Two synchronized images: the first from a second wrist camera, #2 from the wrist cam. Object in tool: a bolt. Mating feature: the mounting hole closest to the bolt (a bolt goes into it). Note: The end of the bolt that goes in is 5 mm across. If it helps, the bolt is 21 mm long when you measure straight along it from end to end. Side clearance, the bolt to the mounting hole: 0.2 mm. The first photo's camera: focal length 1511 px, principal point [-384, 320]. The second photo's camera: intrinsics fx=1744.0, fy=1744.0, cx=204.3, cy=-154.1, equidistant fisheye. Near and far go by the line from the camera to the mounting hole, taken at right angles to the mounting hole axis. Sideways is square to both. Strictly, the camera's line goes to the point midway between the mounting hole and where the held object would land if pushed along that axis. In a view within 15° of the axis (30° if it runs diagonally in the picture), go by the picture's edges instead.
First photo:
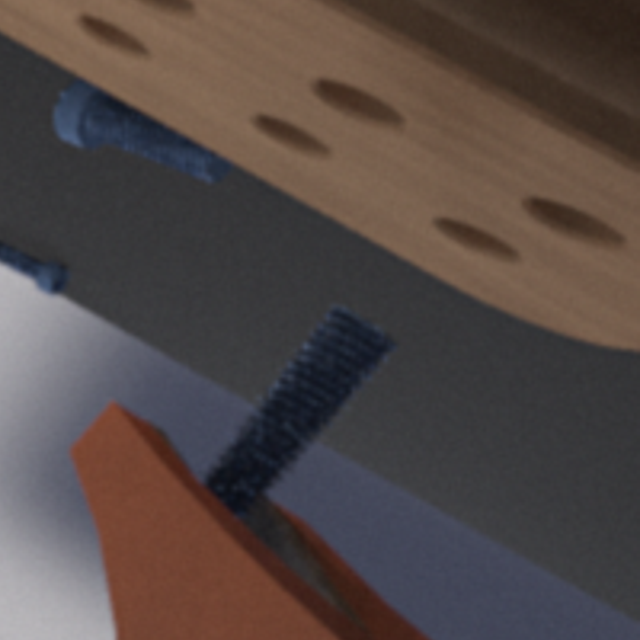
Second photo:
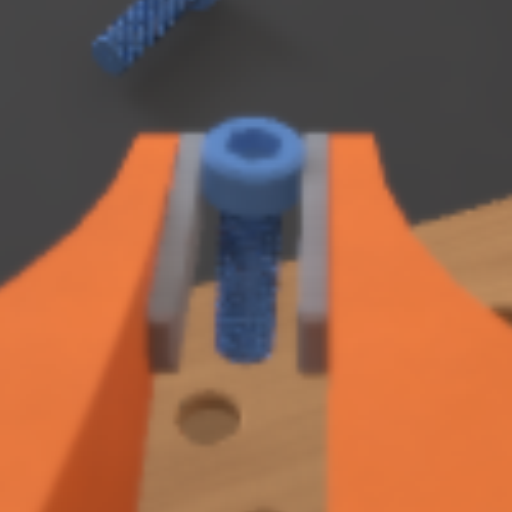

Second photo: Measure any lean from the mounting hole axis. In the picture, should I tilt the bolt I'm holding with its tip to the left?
No

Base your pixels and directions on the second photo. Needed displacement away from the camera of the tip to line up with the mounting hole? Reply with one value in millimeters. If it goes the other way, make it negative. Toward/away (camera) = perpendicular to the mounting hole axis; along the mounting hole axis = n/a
-0.3

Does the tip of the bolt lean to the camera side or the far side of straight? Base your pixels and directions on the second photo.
It leans to the camera side, by 4.8°.

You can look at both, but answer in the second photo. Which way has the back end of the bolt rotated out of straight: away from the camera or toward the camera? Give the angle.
Away from the camera, 4.8°
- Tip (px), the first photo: [366, 324]
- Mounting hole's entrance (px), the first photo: [476, 240]
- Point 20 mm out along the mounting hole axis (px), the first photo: [313, 492]
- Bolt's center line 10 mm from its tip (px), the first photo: [270, 441]
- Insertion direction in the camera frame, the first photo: [0.52, -0.85, -0.07]
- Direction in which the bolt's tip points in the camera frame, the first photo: [0.58, -0.80, -0.14]
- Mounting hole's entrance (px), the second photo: [209, 417]
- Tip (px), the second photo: [244, 345]
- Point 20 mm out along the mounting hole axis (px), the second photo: [197, 252]
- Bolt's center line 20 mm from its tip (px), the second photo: [253, 150]
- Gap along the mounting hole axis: 8.6 mm
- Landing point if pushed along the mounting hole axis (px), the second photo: [247, 412]
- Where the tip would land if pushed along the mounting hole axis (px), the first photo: [436, 215]
